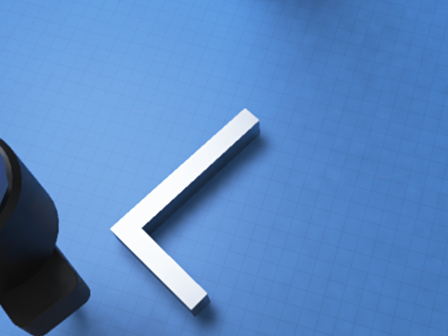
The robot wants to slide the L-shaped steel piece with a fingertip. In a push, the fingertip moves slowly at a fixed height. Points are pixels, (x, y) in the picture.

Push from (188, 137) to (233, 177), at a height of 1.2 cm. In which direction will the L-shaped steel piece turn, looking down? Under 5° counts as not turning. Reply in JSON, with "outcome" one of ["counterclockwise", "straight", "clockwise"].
{"outcome": "clockwise"}
